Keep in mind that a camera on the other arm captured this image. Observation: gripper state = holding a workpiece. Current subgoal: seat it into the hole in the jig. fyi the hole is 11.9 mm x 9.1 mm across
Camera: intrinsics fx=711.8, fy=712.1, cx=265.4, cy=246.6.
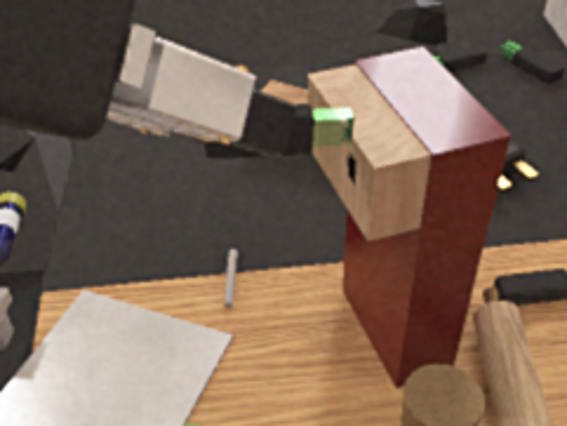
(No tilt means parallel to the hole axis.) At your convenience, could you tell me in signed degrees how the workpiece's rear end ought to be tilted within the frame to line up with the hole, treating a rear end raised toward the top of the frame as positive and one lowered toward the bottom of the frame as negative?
-9°
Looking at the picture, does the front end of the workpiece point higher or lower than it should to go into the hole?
lower
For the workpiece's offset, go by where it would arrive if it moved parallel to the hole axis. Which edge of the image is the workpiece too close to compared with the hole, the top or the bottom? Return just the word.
top
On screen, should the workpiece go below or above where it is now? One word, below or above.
below
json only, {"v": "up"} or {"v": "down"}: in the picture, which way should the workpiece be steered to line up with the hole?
{"v": "down"}
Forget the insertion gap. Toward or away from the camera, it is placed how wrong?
Too much toward the camera
